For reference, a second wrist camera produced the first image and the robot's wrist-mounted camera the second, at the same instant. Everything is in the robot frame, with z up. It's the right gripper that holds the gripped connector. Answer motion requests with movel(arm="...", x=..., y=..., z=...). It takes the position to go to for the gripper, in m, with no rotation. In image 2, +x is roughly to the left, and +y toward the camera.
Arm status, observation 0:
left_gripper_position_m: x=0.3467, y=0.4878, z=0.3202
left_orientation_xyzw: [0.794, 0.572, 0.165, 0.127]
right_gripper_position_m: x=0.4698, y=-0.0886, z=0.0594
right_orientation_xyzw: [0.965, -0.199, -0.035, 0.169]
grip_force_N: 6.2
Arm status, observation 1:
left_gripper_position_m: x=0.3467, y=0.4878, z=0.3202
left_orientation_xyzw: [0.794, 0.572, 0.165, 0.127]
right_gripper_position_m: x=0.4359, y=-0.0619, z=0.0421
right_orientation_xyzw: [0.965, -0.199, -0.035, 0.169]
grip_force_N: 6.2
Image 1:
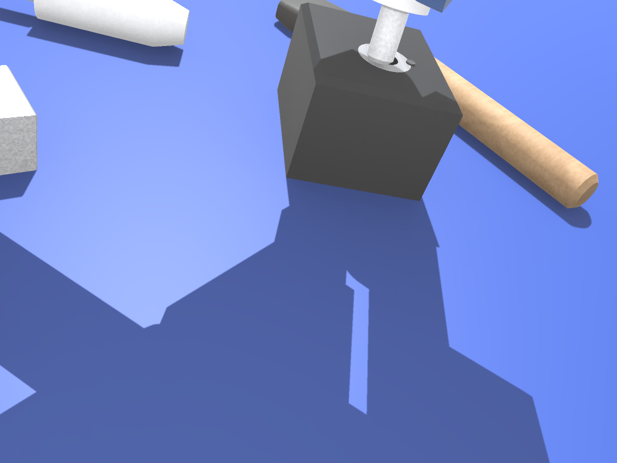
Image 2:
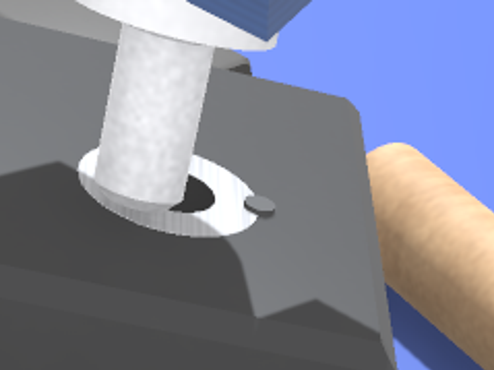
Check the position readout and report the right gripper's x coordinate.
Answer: 0.4359
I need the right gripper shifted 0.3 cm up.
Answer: movel(arm="right", x=0.4359, y=-0.0619, z=0.0451)
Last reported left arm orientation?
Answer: [0.794, 0.572, 0.165, 0.127]
